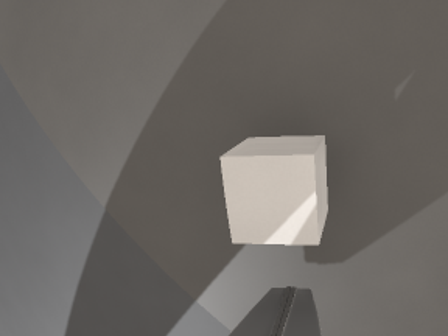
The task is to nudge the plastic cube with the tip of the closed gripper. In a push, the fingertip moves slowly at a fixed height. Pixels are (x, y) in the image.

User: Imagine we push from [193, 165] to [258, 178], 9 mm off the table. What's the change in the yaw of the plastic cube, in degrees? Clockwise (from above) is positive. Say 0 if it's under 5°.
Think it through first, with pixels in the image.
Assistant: In the image, it goes mostly right.
The center of mass is at [280, 186]. Projected to the push's height, it's at [282, 182].
The push's line passes through the center of mass.
Pushing right, through the center of mass, slides it with almost no turn.
Answer: 0
